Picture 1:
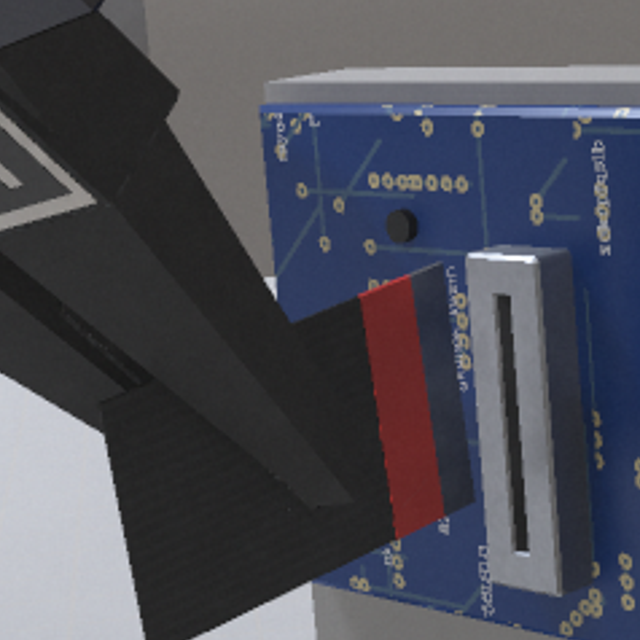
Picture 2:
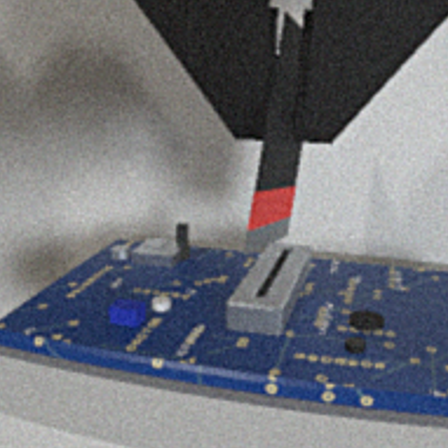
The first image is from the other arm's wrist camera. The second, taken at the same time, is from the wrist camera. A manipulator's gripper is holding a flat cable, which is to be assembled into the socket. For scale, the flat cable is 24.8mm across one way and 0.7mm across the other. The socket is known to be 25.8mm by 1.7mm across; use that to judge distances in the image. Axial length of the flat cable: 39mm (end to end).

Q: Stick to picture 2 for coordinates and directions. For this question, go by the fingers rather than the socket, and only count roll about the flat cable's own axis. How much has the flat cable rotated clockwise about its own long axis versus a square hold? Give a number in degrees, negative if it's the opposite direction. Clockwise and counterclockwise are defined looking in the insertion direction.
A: 17

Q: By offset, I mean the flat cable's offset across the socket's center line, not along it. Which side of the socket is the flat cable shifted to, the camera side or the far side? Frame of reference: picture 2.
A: The camera side, 5.6 mm.

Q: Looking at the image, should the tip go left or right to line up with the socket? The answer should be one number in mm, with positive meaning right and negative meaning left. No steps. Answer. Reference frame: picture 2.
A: 1.3

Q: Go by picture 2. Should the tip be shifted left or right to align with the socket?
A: Right

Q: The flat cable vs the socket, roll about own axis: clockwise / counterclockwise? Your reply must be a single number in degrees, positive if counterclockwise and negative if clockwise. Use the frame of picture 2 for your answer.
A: -5

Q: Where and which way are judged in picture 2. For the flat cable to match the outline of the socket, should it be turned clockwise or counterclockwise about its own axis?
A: Counterclockwise

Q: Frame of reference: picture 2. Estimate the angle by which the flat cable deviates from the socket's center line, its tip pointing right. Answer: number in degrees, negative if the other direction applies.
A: -8

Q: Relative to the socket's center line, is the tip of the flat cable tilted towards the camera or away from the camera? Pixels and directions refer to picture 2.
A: Towards
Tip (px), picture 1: [457, 384]
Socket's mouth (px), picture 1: [511, 426]
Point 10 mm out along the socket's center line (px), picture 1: [440, 448]
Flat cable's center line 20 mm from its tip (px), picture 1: [292, 458]
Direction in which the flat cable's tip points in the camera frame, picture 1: [0.77, -0.34, 0.54]
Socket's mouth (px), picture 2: [274, 270]
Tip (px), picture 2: [268, 243]
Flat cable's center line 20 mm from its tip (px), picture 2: [287, 132]
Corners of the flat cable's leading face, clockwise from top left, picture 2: [244, 253], [284, 235], [287, 235], [248, 254]
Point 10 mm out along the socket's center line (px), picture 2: [276, 220]
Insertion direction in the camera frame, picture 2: [-0.02, 0.93, 0.36]
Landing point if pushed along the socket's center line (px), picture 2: [267, 280]
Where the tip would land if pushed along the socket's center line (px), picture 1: [508, 369]
